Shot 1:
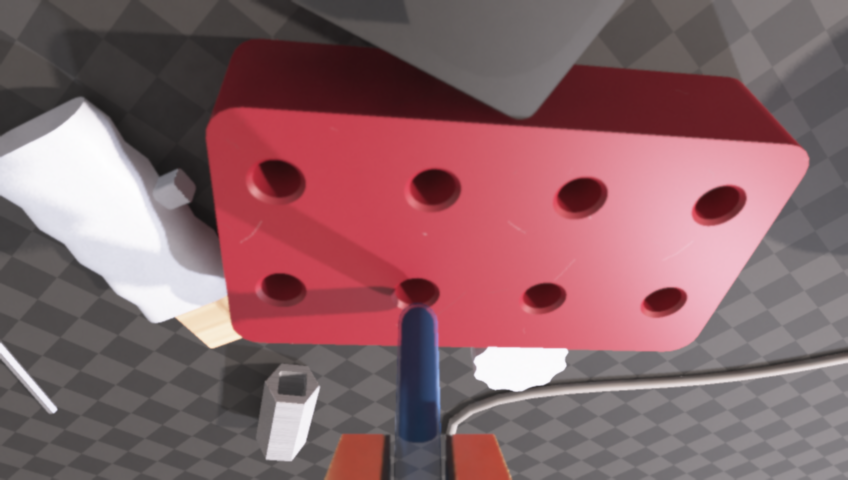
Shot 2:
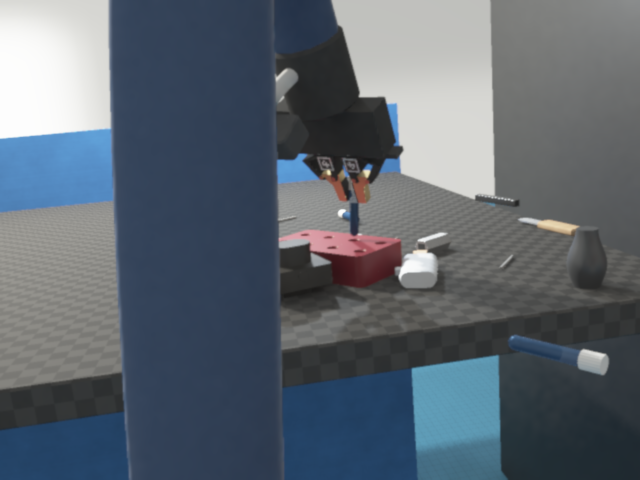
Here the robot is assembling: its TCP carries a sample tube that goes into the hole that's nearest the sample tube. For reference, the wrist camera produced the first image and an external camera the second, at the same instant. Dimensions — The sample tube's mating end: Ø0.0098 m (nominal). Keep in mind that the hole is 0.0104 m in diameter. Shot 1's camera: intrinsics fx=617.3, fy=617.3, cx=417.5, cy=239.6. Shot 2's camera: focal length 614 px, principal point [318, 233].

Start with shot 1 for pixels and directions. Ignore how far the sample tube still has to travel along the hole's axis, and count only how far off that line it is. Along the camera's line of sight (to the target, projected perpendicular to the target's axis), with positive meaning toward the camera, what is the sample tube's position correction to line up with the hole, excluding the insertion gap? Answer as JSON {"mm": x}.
{"mm": 1.1}
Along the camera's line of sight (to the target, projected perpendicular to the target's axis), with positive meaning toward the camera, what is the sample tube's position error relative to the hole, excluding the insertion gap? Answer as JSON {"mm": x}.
{"mm": -1.1}
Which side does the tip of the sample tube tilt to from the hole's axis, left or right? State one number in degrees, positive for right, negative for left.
3.8
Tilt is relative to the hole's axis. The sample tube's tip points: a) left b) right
b
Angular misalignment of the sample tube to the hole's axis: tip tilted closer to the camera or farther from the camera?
Closer
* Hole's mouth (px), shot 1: [415, 294]
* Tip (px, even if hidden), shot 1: [417, 307]
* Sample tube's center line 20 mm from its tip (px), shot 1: [417, 375]
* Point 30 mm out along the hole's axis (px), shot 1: [423, 394]
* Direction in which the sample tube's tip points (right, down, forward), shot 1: [0.00, -0.71, 0.71]
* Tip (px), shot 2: [354, 236]
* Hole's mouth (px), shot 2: [354, 240]
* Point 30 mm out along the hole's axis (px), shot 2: [352, 211]
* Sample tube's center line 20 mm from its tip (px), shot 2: [354, 217]
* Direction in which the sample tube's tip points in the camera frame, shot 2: [0.01, 0.98, 0.21]
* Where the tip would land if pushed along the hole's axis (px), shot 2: [354, 239]
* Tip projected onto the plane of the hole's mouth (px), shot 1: [416, 297]
